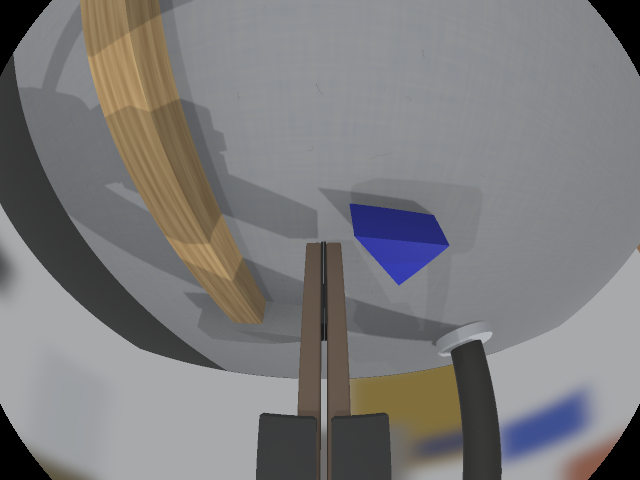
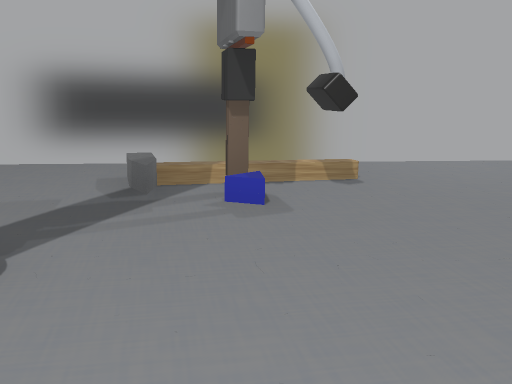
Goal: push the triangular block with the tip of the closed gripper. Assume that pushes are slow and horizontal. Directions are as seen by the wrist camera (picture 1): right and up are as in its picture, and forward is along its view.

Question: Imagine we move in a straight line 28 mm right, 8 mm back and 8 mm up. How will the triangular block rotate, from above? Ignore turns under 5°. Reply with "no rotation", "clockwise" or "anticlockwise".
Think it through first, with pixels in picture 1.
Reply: The push goes from (323, 255) to (382, 240).
In picture 1, it goes mostly right.
The center of mass is at (398, 241). Projected to the push's height, it's at (400, 247).
The push's line passes above the center of mass.
Pushing right, above the center of mass, turns it clockwise.
Answer: clockwise
